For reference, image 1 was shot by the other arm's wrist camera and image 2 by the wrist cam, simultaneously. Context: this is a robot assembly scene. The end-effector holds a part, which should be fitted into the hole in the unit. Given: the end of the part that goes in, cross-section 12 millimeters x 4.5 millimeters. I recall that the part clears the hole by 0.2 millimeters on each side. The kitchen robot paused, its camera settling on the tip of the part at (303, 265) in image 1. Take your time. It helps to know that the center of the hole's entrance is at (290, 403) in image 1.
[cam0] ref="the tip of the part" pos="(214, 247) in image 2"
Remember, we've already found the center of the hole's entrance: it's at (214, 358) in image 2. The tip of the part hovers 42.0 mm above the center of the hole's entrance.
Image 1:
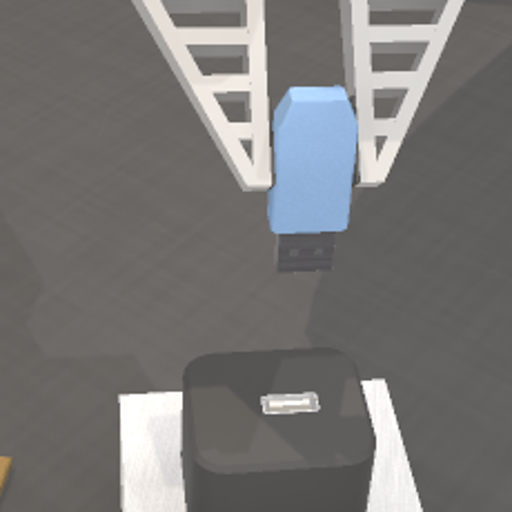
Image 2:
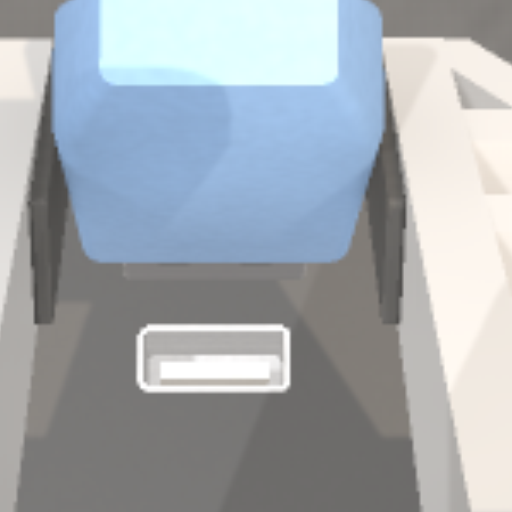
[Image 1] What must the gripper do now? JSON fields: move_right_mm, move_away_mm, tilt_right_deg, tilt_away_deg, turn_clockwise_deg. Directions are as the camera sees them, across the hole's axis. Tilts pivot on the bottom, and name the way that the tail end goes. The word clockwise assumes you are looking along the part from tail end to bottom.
{"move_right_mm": 0.0, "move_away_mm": 0.0, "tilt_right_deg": 0, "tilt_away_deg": 0, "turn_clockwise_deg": 0}
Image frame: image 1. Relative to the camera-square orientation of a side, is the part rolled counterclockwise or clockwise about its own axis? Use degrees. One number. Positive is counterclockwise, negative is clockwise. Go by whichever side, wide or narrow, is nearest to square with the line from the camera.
12
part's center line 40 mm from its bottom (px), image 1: (316, 110)
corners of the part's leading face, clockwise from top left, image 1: (274, 260), (328, 257), (332, 271), (277, 273)
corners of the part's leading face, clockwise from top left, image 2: (125, 215), (303, 215), (304, 280), (125, 280)
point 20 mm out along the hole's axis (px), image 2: (214, 312)
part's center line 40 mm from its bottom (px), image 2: (218, 58)
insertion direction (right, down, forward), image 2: [0.00, 0.27, 0.96]
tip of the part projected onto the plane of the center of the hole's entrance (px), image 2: (214, 358)
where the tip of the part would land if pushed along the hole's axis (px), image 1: (290, 403)
